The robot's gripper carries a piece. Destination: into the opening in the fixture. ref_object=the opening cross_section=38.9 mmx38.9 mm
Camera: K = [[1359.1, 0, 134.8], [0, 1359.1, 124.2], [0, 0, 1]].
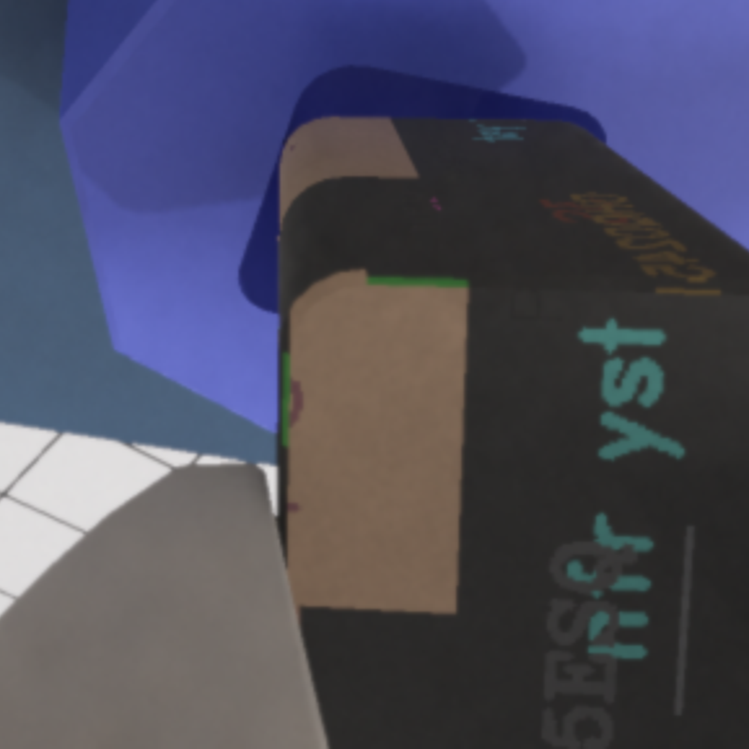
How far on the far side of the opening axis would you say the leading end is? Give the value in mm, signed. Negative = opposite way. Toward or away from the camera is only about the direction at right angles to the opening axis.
0.2
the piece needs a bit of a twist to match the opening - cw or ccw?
cw
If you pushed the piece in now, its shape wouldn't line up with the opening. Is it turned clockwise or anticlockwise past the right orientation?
It's turned anticlockwise past it.
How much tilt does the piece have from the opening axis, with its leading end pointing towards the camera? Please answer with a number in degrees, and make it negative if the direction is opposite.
-25
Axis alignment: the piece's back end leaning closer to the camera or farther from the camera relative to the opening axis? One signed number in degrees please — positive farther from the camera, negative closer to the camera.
-25
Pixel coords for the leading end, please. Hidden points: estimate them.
[436, 272]
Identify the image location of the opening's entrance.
[416, 215]
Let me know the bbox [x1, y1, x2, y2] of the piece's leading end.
[283, 122, 598, 421]
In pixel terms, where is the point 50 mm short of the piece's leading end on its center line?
[503, 432]
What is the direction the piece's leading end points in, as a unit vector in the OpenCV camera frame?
[0.11, -0.16, 0.98]
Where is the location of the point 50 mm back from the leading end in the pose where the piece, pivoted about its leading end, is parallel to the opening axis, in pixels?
[545, 637]
